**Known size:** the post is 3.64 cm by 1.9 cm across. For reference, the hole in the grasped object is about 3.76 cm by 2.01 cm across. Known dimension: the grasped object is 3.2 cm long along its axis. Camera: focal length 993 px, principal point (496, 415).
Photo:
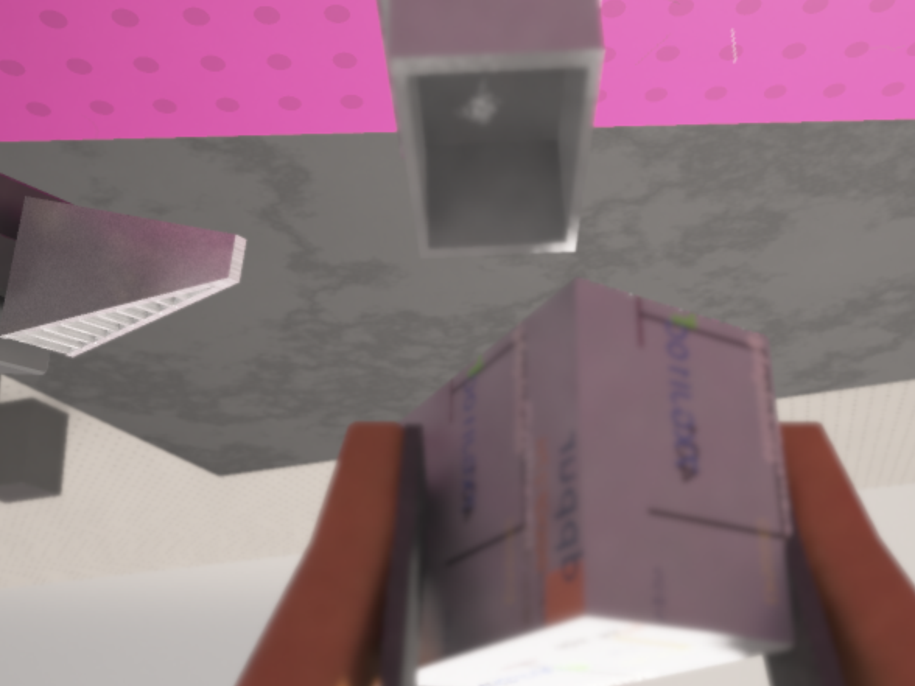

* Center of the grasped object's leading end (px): (563, 383)
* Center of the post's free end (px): (497, 170)
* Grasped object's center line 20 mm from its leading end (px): (567, 550)
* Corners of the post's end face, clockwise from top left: (389, 58), (604, 49), (574, 250), (420, 258)
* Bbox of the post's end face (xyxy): [389, 49, 604, 258]
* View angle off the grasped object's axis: 65°
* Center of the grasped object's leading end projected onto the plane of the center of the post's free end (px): (552, 249)

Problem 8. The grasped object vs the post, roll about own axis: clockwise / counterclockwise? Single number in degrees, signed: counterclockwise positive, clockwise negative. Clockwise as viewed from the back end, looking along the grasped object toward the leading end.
-29

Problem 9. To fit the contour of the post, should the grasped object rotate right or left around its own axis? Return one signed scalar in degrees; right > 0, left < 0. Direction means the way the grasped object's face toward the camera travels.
-29

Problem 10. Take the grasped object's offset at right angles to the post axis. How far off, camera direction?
18.0 mm too far from the camera.

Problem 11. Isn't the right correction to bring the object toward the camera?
Yes

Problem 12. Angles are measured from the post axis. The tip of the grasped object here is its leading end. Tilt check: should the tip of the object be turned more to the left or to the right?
left

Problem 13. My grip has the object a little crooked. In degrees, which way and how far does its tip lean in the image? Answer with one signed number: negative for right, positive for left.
-3°

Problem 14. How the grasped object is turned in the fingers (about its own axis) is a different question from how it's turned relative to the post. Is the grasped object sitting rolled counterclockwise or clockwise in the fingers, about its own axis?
Clockwise

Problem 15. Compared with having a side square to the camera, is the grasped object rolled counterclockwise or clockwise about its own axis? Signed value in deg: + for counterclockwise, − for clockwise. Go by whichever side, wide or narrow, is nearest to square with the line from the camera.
-33

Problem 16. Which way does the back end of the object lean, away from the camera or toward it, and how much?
Toward the camera, 4 degrees.

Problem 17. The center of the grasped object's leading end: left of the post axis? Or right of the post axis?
Right

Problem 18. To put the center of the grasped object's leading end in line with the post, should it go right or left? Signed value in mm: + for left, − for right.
5.6
